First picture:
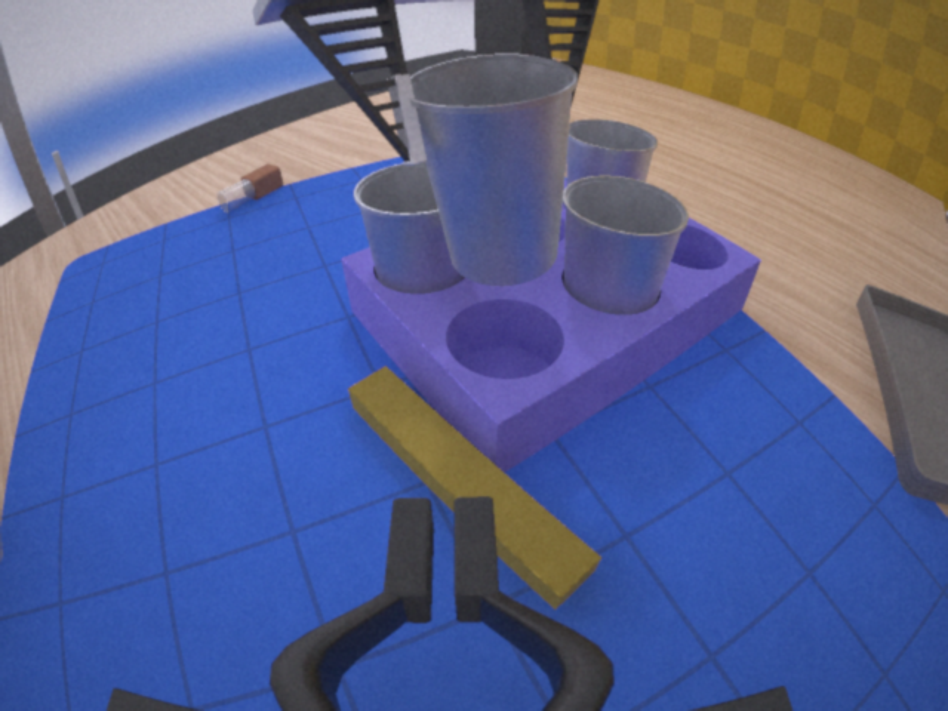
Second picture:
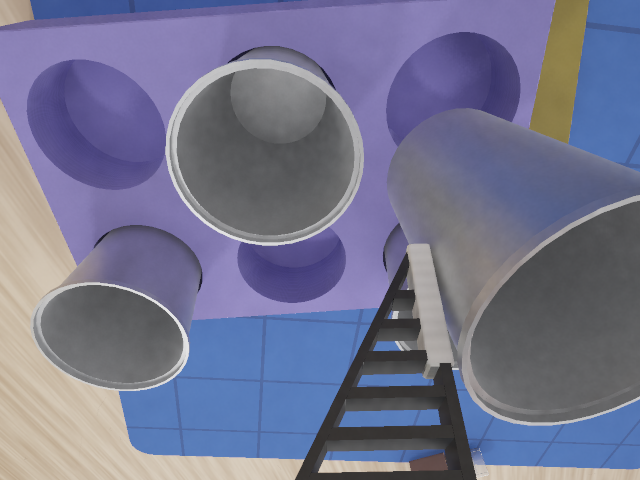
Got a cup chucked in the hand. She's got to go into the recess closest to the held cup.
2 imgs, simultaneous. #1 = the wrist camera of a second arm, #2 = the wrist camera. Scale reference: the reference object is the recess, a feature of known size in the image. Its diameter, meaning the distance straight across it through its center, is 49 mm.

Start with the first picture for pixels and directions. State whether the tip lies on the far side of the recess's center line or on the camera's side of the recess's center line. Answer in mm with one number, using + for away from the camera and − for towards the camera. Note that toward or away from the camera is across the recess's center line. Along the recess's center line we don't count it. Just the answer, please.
+15.2
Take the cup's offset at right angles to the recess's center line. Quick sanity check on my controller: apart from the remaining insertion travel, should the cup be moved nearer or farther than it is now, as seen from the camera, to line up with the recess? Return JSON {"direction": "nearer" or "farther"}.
{"direction": "nearer"}
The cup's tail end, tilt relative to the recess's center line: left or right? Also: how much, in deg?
Left, 5°
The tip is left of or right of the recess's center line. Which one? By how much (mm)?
Left, 1.7 mm
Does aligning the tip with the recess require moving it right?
Yes
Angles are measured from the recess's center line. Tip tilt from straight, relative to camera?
5° away from the camera.
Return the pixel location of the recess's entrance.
x=505, y=335
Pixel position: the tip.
x=503, y=251
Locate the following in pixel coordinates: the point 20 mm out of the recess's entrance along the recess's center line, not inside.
x=506, y=297
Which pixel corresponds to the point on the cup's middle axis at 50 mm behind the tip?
x=494, y=135
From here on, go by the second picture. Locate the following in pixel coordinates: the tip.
x=450, y=174
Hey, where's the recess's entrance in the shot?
x=452, y=105
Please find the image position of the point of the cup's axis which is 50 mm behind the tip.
x=540, y=261
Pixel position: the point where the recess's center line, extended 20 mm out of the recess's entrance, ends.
x=470, y=122
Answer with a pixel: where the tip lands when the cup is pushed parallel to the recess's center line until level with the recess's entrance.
x=427, y=140
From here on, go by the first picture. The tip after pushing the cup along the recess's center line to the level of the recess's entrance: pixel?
x=501, y=312
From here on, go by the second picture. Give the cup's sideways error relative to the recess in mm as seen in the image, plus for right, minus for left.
-7.6 mm
